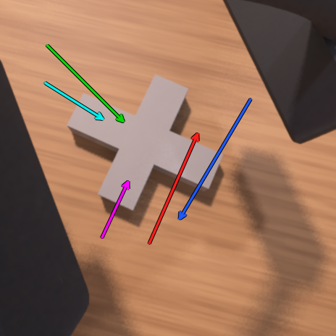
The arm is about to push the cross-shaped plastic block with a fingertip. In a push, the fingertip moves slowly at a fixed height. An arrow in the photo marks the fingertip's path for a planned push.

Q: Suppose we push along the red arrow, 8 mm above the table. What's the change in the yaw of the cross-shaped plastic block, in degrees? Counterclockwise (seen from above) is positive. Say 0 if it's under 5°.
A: 41
